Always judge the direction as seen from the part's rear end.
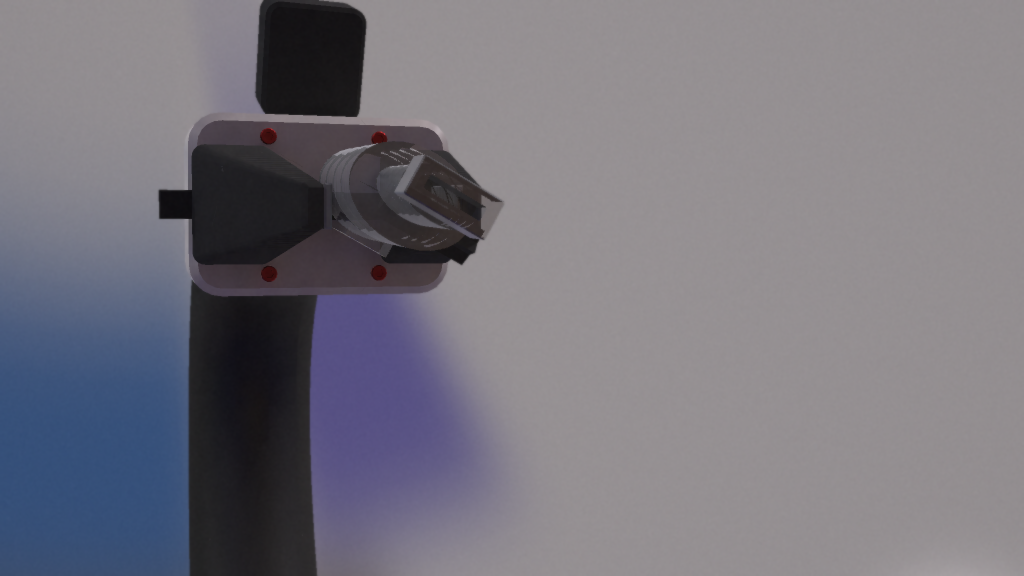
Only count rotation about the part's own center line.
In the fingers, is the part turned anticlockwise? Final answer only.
yes
